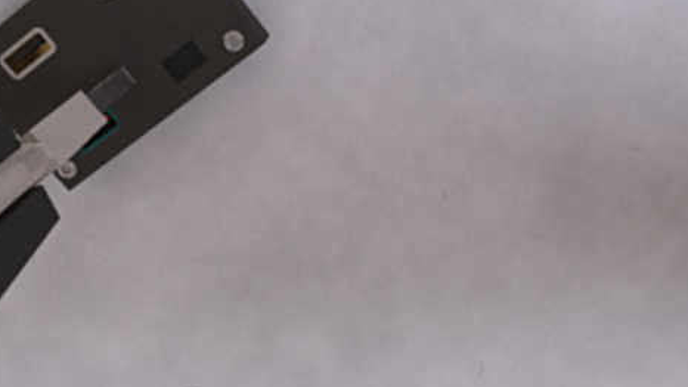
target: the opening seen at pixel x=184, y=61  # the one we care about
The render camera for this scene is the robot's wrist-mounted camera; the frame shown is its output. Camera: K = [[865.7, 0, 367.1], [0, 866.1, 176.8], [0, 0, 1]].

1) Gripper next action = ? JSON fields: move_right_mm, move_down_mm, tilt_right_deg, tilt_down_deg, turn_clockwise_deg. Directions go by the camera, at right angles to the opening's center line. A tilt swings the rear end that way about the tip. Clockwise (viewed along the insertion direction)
{"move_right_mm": 17.7, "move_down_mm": -5.7, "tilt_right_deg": 0, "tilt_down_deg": 0, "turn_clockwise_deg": 0}
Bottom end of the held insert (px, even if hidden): [117, 83]
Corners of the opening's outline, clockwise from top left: [160, 63], [190, 40], [207, 60], [177, 83]
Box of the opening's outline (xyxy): [160, 40, 207, 83]
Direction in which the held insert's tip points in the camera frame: [0.00, -0.34, 0.94]
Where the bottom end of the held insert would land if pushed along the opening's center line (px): [117, 83]
